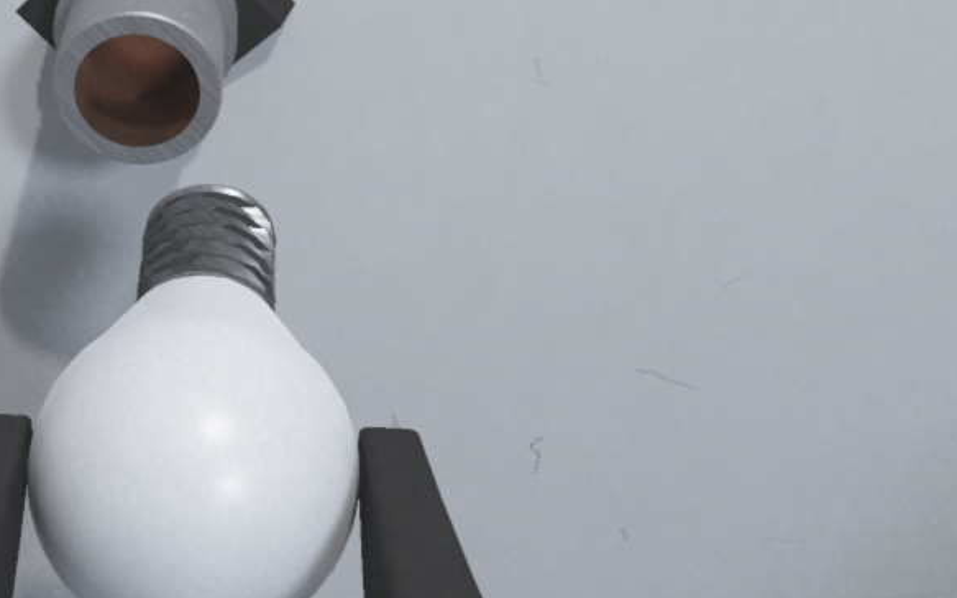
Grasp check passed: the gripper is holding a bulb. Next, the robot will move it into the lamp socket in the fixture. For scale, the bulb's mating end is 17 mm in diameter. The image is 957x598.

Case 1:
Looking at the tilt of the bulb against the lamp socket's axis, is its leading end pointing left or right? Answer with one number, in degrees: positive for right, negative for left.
+1
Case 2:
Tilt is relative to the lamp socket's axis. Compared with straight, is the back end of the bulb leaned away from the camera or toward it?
Away from the camera
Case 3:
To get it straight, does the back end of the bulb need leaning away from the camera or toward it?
Toward the camera
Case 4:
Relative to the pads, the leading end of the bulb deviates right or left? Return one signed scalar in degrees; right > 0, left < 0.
+1
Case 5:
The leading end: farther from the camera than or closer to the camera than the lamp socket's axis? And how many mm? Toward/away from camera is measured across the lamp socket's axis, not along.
6.1 mm farther
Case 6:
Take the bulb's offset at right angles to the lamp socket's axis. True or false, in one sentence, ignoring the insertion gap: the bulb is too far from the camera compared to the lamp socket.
True, it is too far from the camera.
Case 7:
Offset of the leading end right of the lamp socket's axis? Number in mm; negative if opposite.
+11.4
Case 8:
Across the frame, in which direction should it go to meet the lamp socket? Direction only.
left
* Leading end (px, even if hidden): (210, 231)
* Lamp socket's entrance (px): (136, 92)
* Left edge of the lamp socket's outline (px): (73, 86)
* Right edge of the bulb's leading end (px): (270, 237)
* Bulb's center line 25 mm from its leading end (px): (200, 380)
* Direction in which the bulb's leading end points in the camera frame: [0.05, -0.67, 0.74]
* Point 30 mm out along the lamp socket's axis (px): (119, 209)
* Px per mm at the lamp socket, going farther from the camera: 6.4
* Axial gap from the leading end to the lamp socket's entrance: 23.8 mm
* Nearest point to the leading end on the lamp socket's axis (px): (123, 181)
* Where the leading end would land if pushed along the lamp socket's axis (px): (213, 137)
